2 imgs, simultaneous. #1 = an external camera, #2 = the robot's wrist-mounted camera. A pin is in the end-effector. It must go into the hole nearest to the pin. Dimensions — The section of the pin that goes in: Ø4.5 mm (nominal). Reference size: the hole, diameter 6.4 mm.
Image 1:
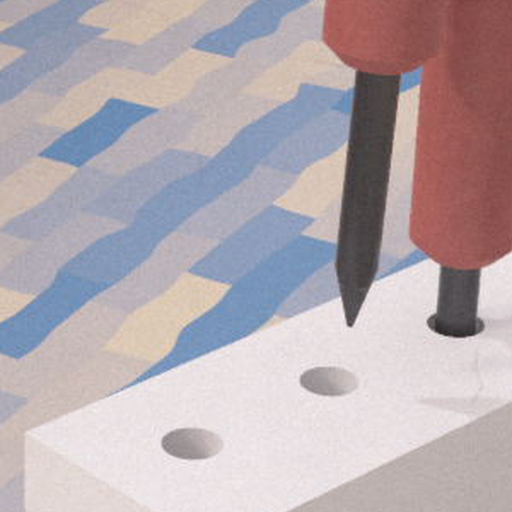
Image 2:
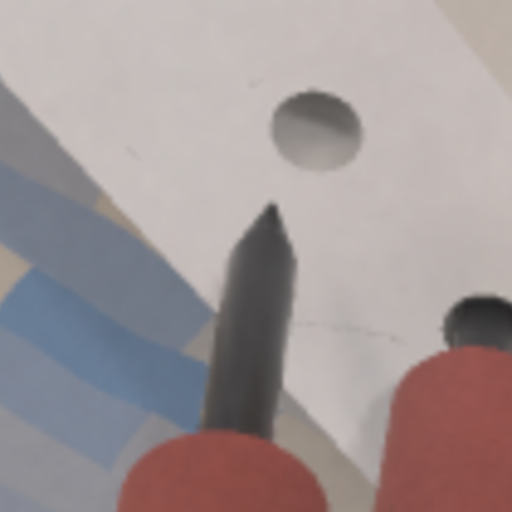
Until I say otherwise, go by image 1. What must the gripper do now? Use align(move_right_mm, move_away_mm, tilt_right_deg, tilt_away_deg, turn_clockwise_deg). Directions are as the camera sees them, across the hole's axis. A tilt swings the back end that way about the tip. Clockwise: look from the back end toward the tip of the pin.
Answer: align(-1.8, 1.8, -2, -3, 0)
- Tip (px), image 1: (349, 325)
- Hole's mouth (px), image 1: (329, 381)
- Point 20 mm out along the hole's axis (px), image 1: (340, 210)
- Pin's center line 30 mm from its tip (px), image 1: (380, 51)
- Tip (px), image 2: (271, 206)
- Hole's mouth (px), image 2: (316, 132)
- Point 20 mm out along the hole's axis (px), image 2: (278, 290)
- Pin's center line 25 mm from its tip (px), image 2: (234, 445)
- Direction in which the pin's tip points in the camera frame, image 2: [-0.04, -0.61, 0.79]
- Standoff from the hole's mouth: 8 mm
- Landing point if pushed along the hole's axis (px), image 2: (287, 148)
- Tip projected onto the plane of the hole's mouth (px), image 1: (345, 390)
